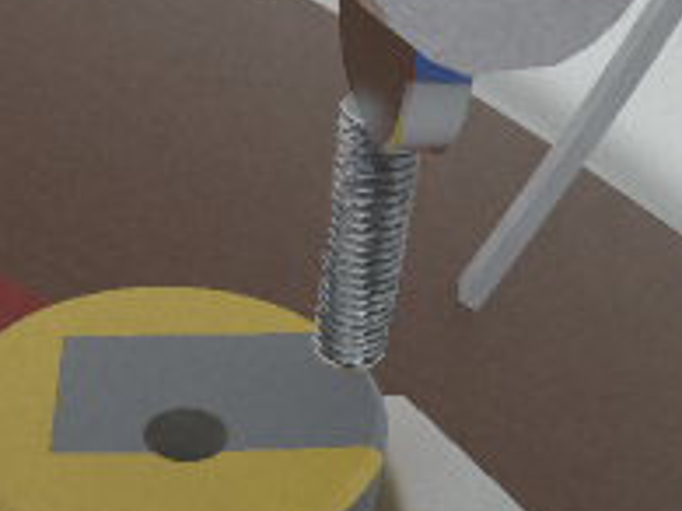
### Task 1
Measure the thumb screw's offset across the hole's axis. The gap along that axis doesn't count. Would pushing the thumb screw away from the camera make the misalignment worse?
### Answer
Yes
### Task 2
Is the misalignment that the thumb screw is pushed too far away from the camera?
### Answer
Yes
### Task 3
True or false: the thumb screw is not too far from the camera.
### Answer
False
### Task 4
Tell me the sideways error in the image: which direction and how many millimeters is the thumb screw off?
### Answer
Right, 12.0 mm
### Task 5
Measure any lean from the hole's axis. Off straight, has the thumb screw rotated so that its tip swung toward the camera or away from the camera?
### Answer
Away from the camera
